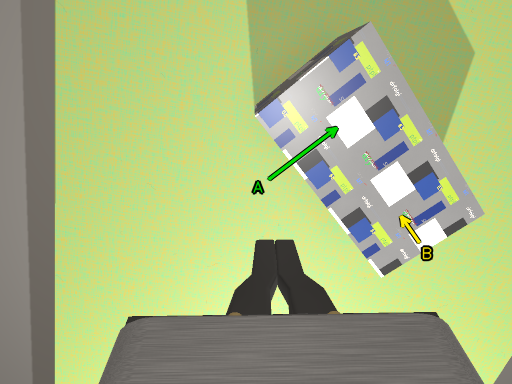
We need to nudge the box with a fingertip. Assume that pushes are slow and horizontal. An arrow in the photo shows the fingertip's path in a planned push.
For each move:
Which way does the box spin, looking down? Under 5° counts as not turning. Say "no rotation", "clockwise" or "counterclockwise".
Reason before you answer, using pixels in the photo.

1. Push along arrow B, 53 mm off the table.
Center of mass: (359, 155)
Path: (418, 241) to (401, 217)
Looking along the push, its line passes 2 mm left of the center of mass.
That leaves almost no lever to turn it.
Answer: no rotation
